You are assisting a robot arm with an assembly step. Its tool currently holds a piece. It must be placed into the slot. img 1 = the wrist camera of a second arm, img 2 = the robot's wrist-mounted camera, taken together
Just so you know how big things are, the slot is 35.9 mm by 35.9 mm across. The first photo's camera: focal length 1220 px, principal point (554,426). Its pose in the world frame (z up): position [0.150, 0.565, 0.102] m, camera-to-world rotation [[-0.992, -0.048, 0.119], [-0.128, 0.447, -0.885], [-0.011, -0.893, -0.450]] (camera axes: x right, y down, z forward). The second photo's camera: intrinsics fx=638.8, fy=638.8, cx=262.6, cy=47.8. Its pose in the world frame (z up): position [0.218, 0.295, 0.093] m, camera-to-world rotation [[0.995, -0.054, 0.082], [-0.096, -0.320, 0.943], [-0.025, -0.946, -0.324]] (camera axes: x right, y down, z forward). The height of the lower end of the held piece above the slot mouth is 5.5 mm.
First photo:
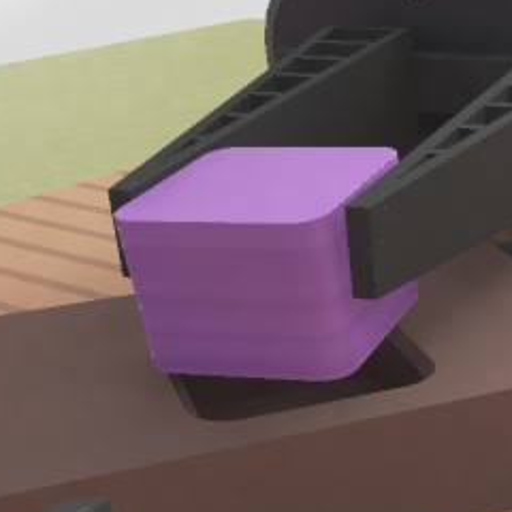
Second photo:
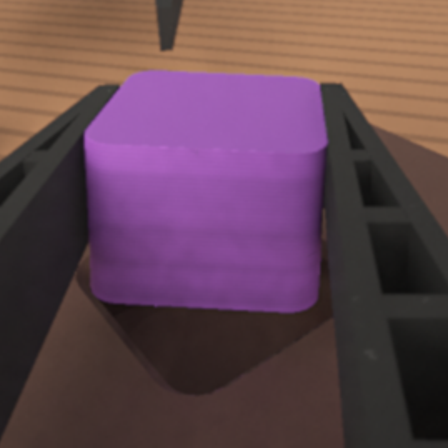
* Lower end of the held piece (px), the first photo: (291,328)
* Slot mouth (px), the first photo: (293,356)
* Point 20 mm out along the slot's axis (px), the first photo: (279,239)
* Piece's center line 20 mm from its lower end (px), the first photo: (267,211)
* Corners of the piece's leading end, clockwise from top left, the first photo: (143,371), (246,282), (426,288), (346,382)
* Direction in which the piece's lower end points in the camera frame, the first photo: [0.08, 0.86, 0.50]
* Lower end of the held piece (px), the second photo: (214,242)
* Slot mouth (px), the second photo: (220,273)
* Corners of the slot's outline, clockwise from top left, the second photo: (77,265), (241,193), (370,281), (187,398)
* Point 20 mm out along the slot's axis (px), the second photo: (214,169)
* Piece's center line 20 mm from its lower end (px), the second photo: (215,132)
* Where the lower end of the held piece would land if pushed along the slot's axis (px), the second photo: (215,269)
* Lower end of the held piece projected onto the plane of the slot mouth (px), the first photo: (295,359)
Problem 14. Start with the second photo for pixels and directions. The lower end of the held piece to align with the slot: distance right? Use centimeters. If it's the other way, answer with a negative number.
0.07
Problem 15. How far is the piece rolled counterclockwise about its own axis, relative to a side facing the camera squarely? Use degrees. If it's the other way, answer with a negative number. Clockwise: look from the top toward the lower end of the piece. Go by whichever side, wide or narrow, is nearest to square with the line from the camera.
-6
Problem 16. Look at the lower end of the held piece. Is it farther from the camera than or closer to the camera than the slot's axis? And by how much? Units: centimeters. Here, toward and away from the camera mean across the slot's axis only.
Farther, 0.11 cm
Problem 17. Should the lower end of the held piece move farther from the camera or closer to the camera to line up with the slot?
Closer
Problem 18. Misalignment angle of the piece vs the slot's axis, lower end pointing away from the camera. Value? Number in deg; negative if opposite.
-4
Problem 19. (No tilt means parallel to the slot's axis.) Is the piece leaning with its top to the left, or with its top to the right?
Top to the right
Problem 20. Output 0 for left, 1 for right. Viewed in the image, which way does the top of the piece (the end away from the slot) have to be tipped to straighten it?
0
